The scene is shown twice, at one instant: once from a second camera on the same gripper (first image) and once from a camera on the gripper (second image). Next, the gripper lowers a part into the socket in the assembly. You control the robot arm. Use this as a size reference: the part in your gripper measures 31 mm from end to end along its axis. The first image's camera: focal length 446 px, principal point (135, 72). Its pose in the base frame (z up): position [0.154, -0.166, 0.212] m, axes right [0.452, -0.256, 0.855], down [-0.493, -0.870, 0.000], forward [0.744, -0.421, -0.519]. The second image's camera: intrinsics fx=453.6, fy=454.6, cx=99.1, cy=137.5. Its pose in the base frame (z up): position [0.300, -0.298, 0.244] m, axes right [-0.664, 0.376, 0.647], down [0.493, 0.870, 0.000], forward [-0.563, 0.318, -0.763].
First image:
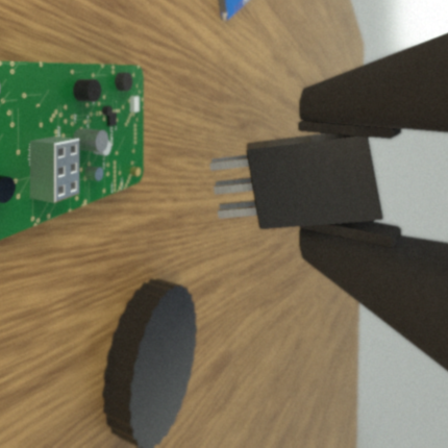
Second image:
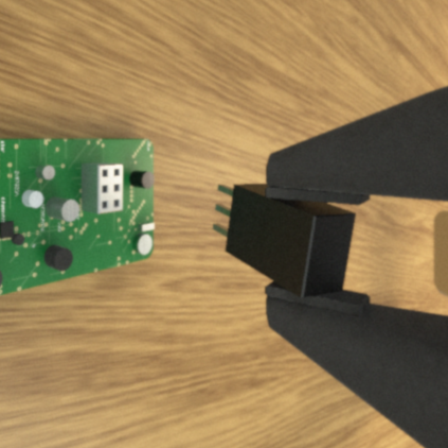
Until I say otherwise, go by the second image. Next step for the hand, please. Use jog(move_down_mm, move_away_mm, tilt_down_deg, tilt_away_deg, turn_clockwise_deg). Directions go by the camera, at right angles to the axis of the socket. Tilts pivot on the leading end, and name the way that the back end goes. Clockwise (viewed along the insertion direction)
jog(-0.9, -1.2, -12, 16, 0)
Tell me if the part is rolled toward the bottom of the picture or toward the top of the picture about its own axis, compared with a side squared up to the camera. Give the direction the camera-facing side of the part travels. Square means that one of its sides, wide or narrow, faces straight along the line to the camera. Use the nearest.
Down
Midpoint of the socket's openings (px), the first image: (68, 169)
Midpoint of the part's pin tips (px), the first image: (215, 187)
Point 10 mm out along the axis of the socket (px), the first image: (97, 174)
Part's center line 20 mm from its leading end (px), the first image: (310, 177)
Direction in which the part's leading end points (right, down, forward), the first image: [-0.96, 0.16, 0.24]
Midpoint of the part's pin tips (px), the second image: (225, 206)
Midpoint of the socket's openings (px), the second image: (111, 188)
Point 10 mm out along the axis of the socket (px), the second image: (132, 191)
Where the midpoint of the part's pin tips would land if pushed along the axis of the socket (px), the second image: (113, 191)
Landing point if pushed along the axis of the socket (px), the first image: (65, 166)
